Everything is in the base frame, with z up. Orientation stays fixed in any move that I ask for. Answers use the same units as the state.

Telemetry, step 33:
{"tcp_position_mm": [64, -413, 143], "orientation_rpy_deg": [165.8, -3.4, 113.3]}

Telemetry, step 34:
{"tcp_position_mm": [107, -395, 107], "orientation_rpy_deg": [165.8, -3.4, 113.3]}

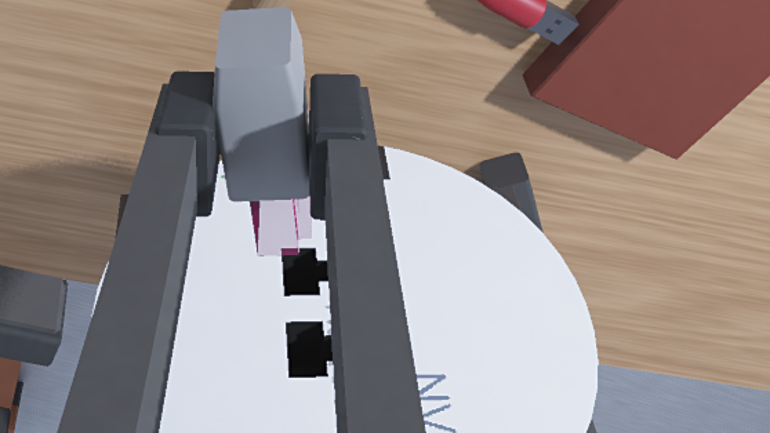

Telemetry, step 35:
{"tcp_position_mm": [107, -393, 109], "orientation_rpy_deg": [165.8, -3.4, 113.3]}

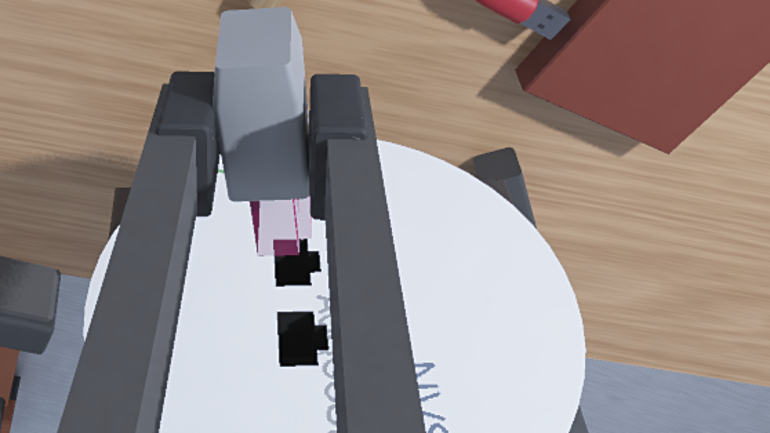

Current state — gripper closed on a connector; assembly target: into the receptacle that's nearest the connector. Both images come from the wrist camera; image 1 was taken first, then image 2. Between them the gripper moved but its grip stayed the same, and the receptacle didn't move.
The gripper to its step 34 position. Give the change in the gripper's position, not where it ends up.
[0, -2, -2]
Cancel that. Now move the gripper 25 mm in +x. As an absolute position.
[132, -393, 109]
